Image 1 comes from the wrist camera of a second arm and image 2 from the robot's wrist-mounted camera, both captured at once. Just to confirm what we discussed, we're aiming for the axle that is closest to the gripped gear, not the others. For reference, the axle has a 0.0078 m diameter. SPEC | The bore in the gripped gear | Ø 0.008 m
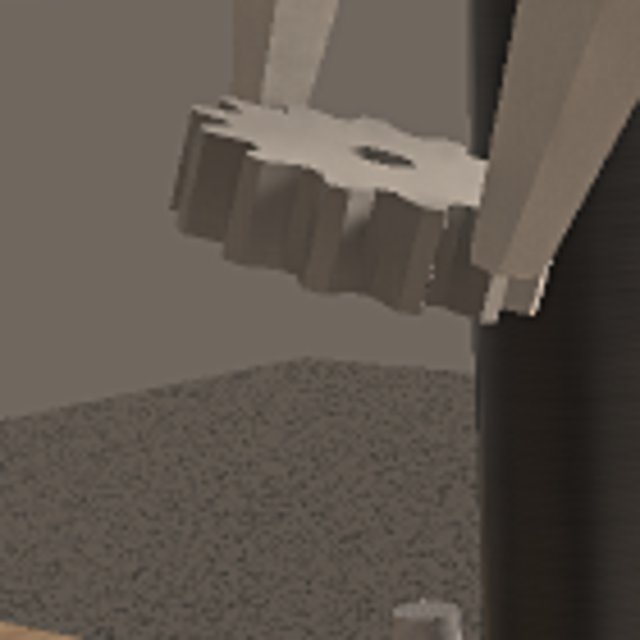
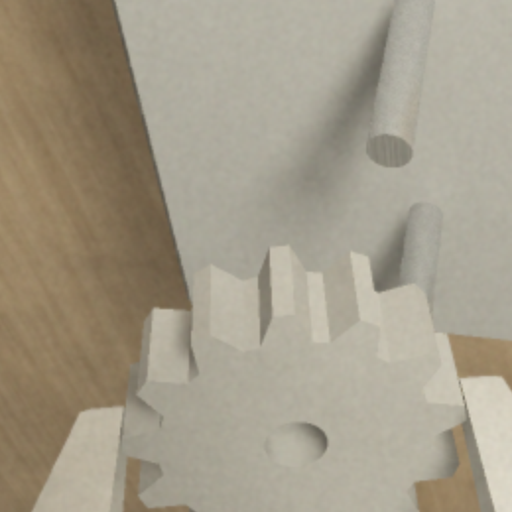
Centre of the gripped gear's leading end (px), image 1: [356, 255]
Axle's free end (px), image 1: [425, 610]
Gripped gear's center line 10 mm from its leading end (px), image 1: [377, 171]
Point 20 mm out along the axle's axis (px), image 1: [417, 439]
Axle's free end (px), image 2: [389, 151]
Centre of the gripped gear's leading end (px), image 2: [291, 370]
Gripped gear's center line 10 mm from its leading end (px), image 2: [295, 432]
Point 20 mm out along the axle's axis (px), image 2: [372, 249]
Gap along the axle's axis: 41 mm
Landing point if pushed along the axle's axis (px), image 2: [340, 151]
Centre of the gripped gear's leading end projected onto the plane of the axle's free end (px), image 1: [374, 600]

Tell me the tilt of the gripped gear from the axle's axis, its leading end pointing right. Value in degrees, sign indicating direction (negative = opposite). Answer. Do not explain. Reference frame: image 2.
-13

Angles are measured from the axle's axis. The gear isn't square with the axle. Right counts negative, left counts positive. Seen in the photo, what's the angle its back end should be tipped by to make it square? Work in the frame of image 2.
13°

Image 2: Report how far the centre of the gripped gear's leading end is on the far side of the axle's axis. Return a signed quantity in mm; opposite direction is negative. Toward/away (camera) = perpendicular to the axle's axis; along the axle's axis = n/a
3

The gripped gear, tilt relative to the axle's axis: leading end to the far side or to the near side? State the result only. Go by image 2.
Far side

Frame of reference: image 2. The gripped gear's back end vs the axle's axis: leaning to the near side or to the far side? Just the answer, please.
Near side

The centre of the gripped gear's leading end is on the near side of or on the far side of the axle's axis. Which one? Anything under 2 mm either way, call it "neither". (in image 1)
Far side

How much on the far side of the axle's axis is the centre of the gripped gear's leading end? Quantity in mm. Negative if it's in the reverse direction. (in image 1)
6
